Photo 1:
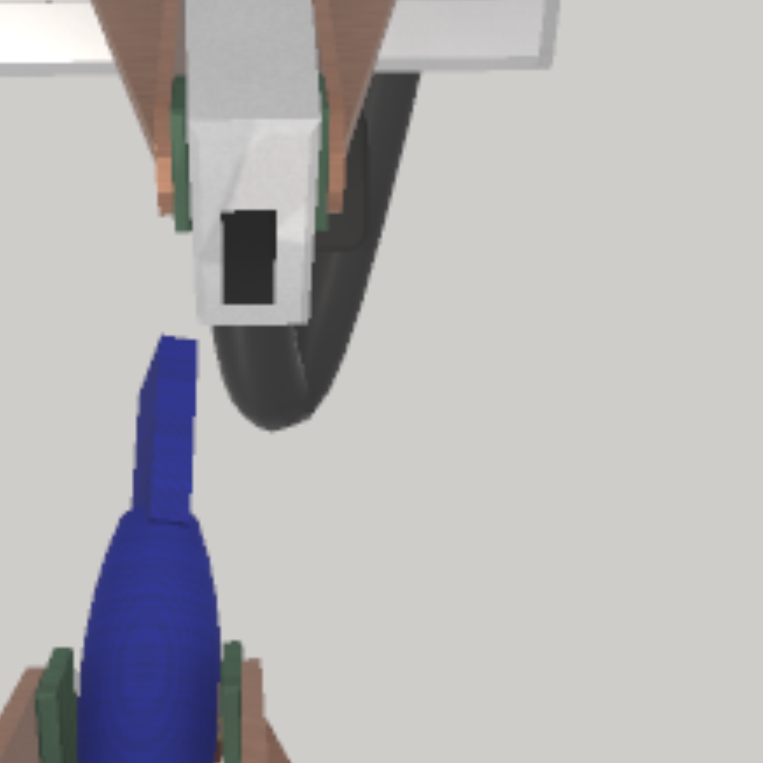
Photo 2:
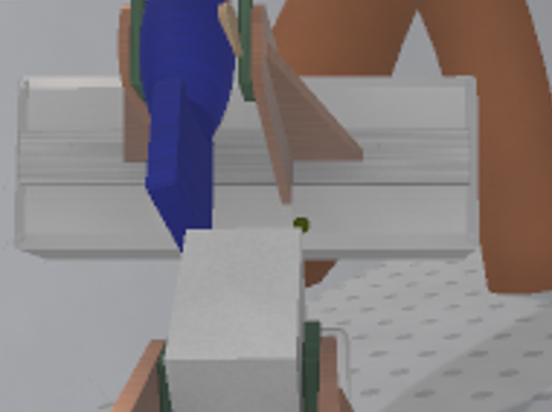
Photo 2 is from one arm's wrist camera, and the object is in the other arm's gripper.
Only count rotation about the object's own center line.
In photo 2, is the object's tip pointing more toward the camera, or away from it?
toward

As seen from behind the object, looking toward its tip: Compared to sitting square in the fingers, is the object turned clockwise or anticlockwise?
clockwise
